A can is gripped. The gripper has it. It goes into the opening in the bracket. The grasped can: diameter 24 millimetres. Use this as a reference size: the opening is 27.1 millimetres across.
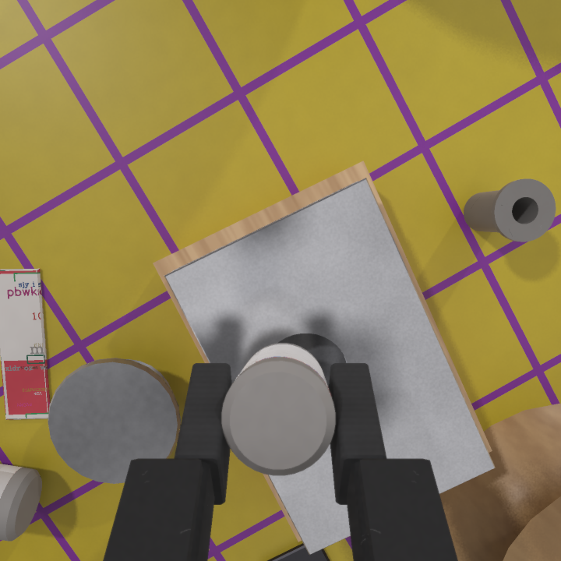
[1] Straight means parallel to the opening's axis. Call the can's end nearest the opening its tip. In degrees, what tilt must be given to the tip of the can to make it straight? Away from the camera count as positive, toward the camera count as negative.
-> -10°
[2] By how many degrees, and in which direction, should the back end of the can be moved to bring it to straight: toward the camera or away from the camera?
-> 10°, away from the camera
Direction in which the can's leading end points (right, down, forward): [0.03, 0.03, 1.00]
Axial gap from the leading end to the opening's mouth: 5.6 mm
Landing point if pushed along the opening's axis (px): (282, 376)
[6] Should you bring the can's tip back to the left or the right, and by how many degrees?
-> The left, 2°
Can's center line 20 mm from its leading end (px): (281, 397)
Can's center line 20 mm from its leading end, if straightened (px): (286, 410)
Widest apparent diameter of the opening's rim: 89 px
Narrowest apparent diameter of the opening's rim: 85 px
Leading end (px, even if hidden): (283, 383)
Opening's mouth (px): (305, 376)
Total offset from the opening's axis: 6.9 mm
